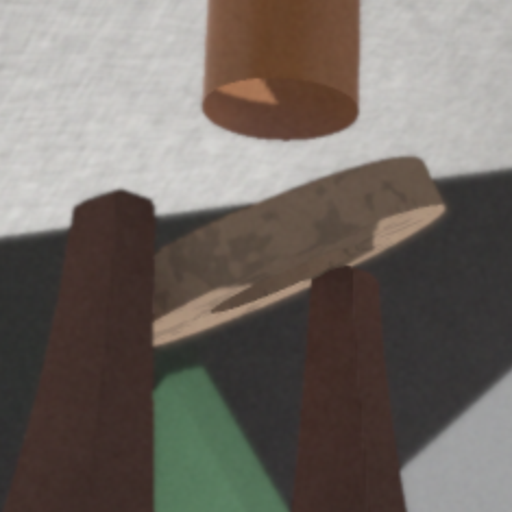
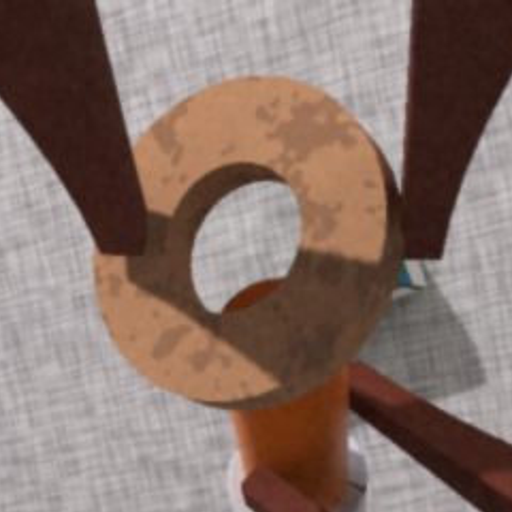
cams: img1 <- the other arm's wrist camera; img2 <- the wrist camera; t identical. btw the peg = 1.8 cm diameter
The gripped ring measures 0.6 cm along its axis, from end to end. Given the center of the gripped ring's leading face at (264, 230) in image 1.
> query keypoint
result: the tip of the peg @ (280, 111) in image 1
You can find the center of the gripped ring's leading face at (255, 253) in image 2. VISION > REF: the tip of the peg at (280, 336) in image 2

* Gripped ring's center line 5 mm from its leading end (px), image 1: (282, 270)
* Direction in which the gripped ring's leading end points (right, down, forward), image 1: [-0.41, -0.90, 0.12]
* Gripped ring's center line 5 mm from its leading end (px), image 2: (236, 240)
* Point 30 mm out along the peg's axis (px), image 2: (263, 200)
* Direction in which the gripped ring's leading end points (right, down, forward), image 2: [0.39, 0.10, 0.92]
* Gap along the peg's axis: 12.9 mm
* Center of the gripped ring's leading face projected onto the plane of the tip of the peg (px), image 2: (263, 307)
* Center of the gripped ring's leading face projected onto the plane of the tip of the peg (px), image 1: (268, 127)
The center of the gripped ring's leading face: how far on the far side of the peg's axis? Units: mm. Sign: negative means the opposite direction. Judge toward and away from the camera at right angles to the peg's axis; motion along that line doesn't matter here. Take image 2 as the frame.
4.7
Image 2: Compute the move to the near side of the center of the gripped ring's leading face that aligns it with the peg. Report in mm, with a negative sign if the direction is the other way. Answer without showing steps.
4.7
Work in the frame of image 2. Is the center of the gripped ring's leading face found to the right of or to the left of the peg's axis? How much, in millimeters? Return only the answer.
Left, 1.8 mm
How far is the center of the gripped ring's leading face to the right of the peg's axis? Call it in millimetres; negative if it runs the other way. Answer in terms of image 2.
-1.8
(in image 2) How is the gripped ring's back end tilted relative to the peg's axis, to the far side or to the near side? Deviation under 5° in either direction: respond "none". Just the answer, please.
Near side
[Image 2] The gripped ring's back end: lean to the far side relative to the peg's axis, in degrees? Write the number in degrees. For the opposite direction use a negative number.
-10
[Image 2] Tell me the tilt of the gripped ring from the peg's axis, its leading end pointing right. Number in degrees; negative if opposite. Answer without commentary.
25
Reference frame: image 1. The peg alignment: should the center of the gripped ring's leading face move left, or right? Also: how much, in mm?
Right, 1.4 mm
